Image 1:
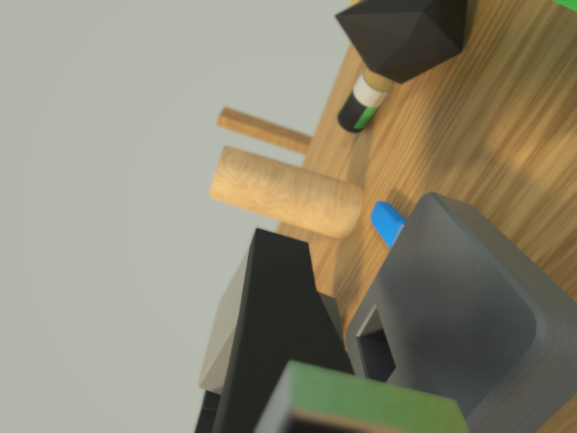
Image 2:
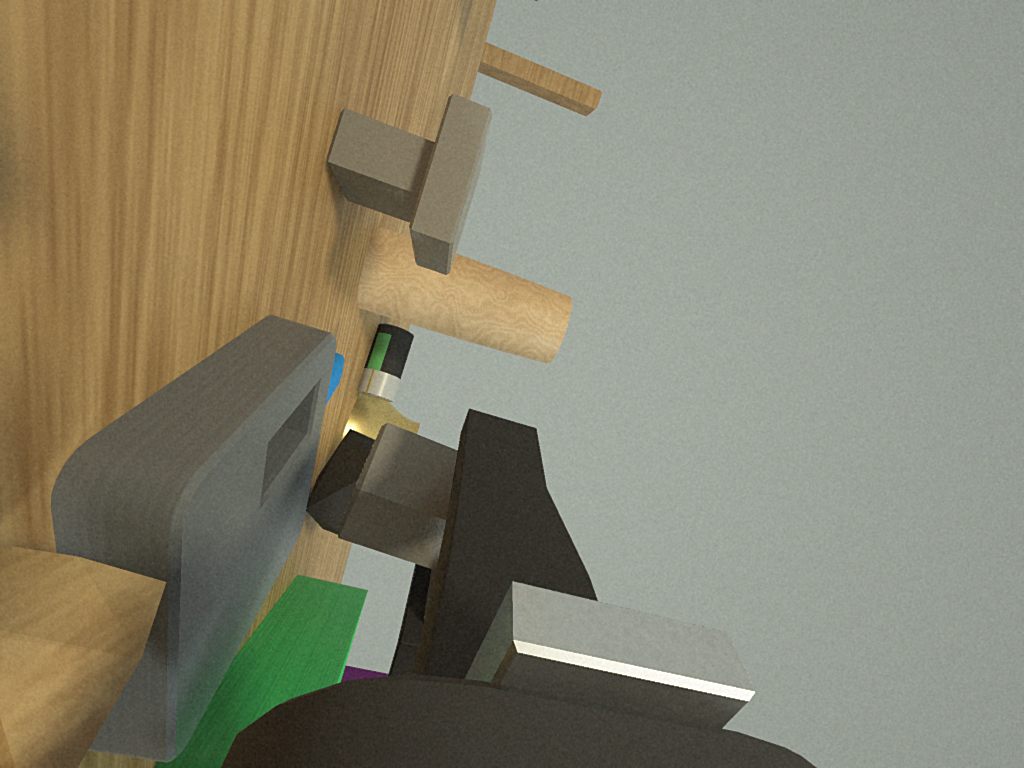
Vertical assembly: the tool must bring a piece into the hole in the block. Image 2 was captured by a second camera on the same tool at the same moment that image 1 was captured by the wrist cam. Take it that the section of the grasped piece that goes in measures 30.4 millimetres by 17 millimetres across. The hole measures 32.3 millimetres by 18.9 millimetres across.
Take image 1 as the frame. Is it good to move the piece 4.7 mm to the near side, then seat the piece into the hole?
No. That move goes the wrong way. Swing the piece's back end 6° toward the bottom of the picture and 5° to the far side, pivoting on its leading end. Shift the piece 4.7 mm to the far side. Then guide it straight in.

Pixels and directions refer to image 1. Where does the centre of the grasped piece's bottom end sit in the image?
(332, 340)

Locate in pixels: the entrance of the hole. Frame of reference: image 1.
(373, 349)

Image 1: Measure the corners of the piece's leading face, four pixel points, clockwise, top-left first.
(337, 303), (347, 357), (326, 383), (320, 327)

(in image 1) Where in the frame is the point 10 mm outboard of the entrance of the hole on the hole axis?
(351, 344)

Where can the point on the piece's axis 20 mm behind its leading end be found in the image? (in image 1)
(286, 323)

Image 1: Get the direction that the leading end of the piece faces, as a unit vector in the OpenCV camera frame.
[0.89, 0.41, 0.20]

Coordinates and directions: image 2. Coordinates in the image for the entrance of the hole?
(292, 438)

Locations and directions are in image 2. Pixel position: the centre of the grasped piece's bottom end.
(360, 474)

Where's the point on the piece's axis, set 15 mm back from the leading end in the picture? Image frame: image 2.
(412, 493)

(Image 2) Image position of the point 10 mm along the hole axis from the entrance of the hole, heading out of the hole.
(330, 448)

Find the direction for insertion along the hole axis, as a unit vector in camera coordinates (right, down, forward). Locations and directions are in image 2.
[-0.95, -0.29, -0.16]

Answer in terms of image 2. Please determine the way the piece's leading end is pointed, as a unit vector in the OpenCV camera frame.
[-0.89, -0.39, -0.23]

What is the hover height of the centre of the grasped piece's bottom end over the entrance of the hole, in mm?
19.9

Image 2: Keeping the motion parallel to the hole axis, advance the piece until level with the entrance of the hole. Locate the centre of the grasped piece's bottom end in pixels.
(285, 454)

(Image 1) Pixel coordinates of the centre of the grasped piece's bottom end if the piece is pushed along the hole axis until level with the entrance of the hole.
(378, 352)

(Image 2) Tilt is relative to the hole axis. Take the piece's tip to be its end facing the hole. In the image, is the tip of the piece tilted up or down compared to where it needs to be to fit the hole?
up

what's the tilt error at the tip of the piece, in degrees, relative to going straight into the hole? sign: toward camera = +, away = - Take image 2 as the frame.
+6°
